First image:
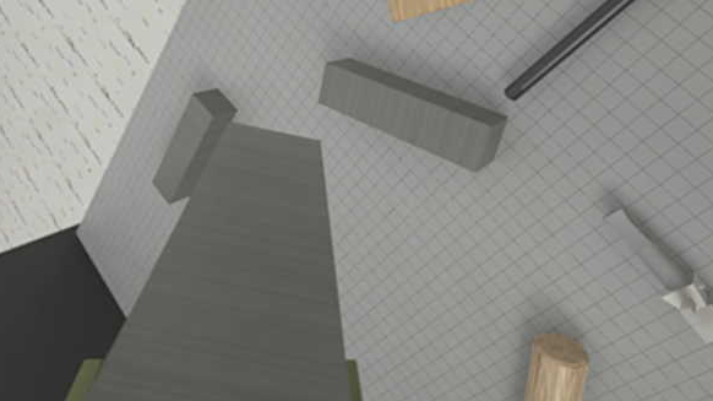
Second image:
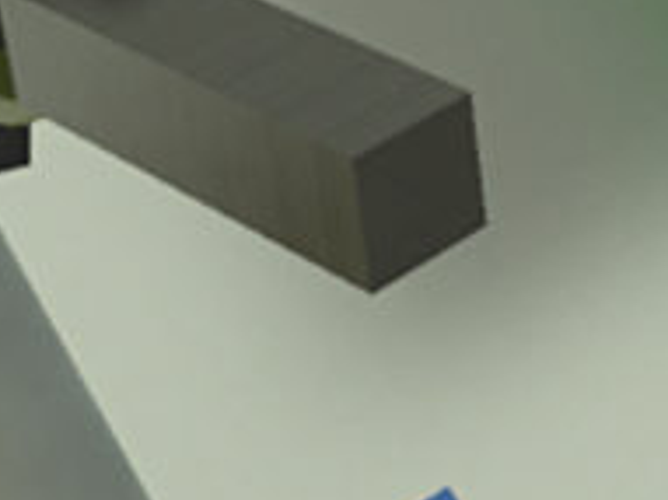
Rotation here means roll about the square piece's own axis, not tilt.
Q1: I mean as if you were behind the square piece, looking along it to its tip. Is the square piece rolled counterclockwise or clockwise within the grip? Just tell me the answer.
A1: clockwise

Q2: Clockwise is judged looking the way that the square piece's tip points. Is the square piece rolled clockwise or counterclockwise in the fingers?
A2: clockwise

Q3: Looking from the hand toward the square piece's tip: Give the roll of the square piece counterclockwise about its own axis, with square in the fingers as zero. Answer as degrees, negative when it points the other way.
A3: -12
